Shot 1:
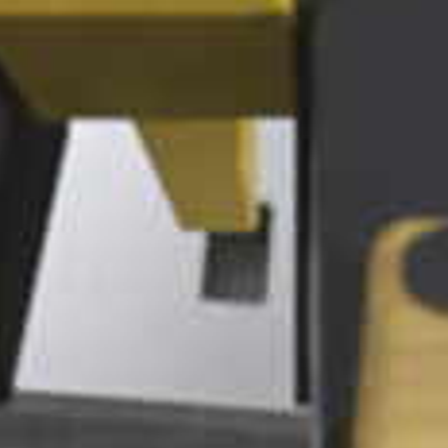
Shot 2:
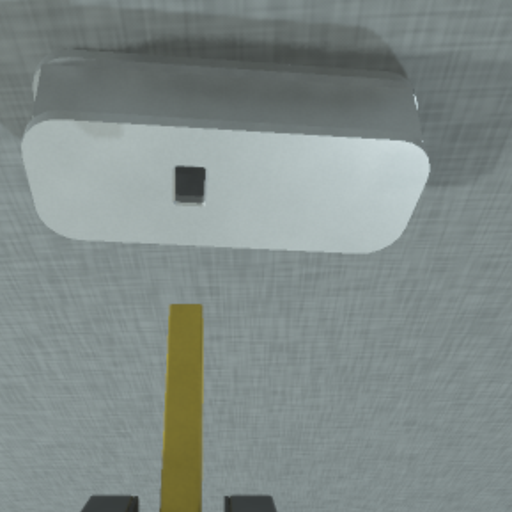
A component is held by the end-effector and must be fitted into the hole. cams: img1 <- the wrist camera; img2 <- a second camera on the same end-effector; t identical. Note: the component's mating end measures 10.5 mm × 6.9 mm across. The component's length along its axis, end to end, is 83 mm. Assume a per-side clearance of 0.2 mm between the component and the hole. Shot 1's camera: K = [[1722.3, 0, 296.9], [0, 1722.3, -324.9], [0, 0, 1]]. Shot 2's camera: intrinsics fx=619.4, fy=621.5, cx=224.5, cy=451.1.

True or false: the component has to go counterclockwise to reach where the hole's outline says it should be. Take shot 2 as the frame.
False.
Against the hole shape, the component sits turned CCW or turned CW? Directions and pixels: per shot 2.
CCW
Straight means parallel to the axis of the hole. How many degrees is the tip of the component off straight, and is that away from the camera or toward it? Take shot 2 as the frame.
3.4°, away from the camera
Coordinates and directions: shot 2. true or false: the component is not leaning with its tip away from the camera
false
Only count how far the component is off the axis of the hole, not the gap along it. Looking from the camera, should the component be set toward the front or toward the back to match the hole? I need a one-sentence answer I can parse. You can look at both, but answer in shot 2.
It should be set toward the back.
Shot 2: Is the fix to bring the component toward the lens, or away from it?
Away from the lens, 1 mm.
